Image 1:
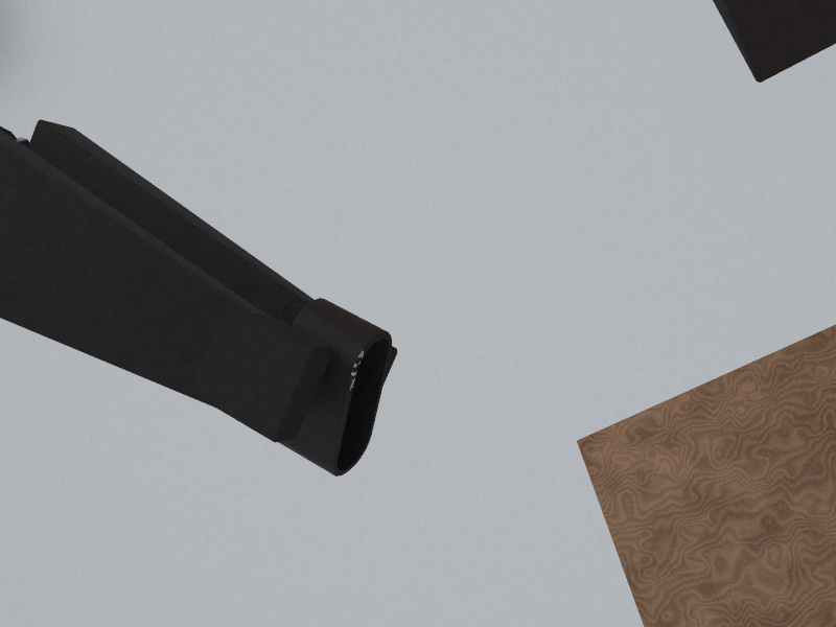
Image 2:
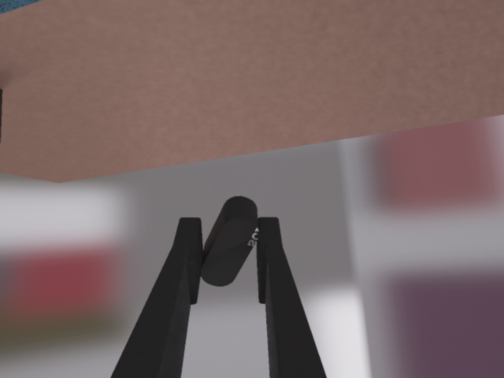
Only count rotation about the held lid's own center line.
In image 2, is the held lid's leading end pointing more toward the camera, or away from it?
away

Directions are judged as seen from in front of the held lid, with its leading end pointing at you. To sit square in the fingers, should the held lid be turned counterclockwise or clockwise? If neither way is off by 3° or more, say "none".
clockwise

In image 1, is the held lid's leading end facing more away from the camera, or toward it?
toward
